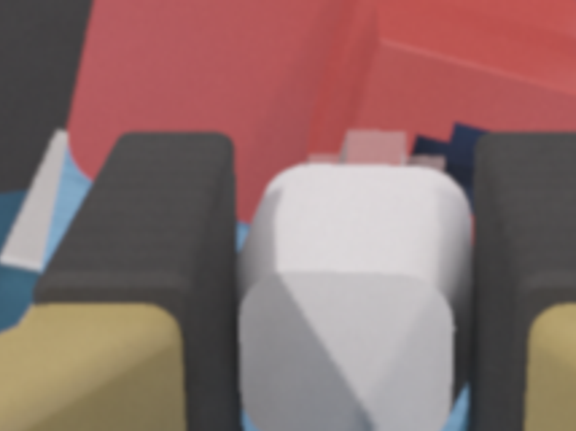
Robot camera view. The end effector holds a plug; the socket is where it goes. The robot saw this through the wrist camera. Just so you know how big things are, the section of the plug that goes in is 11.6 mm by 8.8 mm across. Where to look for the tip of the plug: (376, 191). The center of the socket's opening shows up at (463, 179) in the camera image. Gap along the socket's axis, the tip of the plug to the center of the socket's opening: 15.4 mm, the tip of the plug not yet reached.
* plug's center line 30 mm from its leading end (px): (349, 338)
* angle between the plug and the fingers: 5°
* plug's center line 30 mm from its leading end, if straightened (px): (383, 354)
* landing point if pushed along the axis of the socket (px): (373, 135)
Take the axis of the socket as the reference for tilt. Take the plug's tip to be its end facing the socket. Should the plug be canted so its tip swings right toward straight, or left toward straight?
Left
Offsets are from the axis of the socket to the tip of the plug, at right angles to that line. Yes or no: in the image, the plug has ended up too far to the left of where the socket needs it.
Yes
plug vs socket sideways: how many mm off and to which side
8.2 mm, left
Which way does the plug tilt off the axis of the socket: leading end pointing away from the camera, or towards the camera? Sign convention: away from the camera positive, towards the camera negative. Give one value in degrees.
+3
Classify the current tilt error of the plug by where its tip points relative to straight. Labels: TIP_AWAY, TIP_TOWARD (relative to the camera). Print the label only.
TIP_AWAY
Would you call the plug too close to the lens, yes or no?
Yes
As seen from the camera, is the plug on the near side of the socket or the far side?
near
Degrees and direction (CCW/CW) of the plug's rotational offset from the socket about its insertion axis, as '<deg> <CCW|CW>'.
15 CCW
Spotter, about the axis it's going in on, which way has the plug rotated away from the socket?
Counterclockwise
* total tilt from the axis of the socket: 5°
